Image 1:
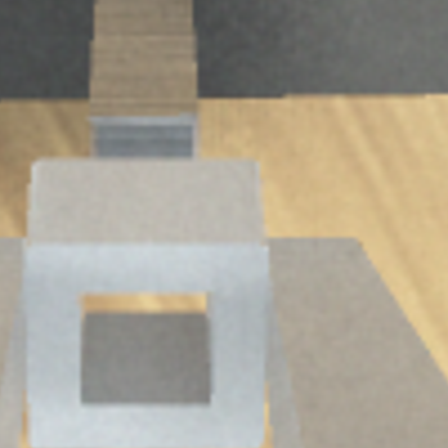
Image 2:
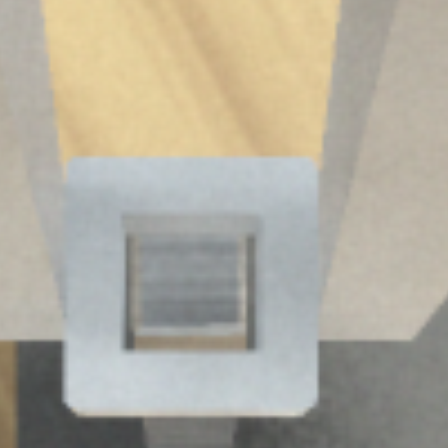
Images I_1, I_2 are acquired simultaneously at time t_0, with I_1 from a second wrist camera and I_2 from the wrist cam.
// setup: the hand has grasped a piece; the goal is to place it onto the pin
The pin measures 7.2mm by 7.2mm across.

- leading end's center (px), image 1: (145, 257)
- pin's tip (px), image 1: (144, 170)
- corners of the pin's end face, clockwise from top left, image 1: (96, 126), (191, 125), (192, 214), (98, 215)
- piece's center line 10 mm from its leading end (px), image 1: (146, 337)
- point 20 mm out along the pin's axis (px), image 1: (145, 291)
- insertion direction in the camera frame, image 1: [0.00, -0.32, 0.95]
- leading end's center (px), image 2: (190, 298)
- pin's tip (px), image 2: (189, 277)
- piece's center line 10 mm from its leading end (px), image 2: (190, 284)
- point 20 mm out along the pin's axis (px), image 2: (189, 208)
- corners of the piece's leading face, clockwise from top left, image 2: (73, 182), (307, 182), (307, 416), (72, 416)
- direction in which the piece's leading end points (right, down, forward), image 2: [0.00, 0.02, 1.00]
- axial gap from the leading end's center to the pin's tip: 8.0 mm
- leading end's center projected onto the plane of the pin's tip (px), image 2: (190, 322)
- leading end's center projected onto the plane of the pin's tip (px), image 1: (145, 211)
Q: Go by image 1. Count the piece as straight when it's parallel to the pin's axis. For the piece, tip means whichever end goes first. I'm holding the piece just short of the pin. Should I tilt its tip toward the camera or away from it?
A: Away from the camera.
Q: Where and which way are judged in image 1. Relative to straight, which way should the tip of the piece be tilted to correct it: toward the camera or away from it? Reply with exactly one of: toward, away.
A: away
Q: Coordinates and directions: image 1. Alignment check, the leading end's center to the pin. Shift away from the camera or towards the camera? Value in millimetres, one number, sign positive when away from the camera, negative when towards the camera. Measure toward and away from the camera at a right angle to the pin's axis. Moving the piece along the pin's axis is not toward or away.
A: -2.8
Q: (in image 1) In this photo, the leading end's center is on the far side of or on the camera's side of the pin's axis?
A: far side
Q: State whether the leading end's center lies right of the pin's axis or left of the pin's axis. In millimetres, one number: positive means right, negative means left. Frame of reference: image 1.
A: 0.0
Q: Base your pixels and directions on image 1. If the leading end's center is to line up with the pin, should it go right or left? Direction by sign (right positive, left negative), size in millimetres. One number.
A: 0.0
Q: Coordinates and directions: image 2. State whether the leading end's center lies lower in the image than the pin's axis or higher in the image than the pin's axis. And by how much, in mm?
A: 2.8 mm lower
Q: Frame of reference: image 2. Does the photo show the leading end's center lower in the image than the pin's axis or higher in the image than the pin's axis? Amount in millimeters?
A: 2.8 mm lower
